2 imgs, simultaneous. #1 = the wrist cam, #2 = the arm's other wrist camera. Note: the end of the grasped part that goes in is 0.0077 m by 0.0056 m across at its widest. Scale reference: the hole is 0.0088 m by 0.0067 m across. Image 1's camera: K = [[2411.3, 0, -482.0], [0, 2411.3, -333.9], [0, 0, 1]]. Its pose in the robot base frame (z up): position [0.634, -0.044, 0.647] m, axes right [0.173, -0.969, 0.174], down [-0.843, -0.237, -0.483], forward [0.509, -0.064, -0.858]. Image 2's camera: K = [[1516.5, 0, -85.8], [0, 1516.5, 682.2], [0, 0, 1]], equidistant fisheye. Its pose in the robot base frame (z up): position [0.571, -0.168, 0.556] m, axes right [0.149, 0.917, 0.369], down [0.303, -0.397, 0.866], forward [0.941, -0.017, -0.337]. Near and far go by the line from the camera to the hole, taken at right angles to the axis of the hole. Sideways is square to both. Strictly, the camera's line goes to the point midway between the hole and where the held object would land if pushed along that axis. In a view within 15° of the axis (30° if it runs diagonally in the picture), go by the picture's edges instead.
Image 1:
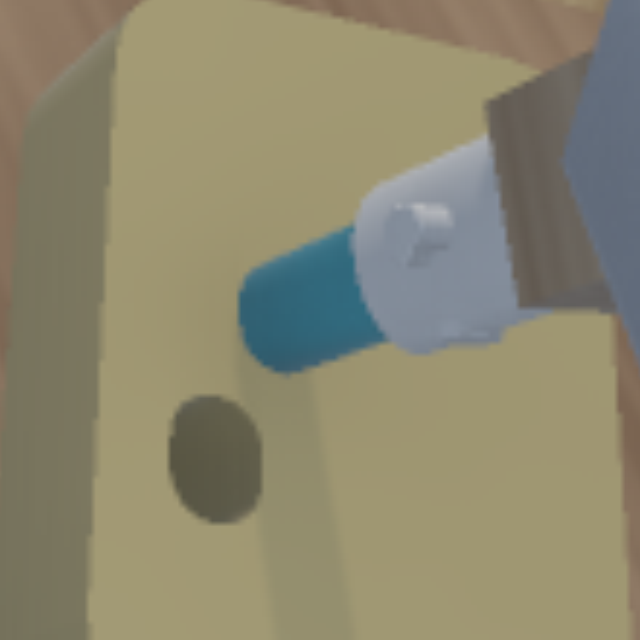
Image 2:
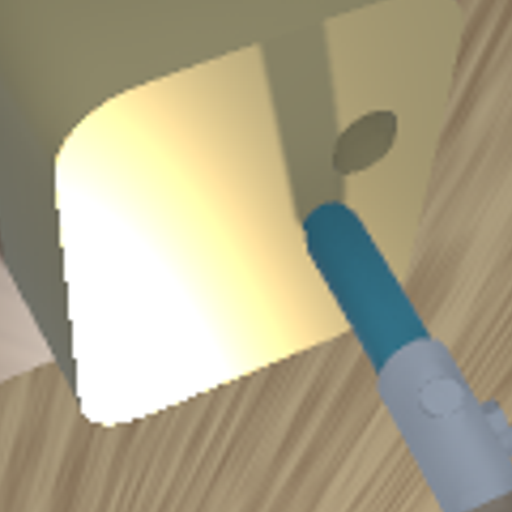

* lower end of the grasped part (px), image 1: [268, 322]
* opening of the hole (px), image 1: [215, 458]
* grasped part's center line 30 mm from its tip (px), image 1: [512, 224]
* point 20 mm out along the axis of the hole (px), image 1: [352, 393]
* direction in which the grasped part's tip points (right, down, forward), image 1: [-0.22, 0.43, 0.87]
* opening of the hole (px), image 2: [365, 142]
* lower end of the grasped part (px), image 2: [325, 222]
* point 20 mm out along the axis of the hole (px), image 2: [480, 313]
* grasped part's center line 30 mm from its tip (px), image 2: [473, 480]
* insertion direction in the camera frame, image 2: [-0.37, -0.87, 0.34]
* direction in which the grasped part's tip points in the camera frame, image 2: [-0.31, -0.87, 0.38]
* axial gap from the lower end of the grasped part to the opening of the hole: 0.4 mm
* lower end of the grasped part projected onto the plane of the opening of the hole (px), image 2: [323, 219]
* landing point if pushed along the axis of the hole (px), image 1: [265, 324]
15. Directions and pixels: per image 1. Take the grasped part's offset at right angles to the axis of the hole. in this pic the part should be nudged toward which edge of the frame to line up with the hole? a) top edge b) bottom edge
b
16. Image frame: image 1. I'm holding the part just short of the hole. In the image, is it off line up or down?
up
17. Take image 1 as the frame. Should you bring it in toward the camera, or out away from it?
In toward the camera
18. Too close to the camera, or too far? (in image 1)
Too far.
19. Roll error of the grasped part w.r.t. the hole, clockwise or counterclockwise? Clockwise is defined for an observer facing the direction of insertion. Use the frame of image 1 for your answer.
counterclockwise
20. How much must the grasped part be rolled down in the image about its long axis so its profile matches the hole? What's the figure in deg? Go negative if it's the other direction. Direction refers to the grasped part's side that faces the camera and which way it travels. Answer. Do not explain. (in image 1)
-9.9
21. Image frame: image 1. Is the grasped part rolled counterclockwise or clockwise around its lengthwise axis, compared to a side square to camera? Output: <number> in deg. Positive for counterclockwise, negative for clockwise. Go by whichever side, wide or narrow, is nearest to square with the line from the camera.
-21.7
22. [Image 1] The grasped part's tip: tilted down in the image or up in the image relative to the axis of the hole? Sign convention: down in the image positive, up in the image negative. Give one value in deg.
-3.7
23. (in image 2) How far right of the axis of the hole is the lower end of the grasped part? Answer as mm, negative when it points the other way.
-7.4
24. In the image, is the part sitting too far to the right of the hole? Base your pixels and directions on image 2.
No
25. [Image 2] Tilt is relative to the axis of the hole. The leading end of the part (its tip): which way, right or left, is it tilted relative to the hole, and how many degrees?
Right, 1.7°
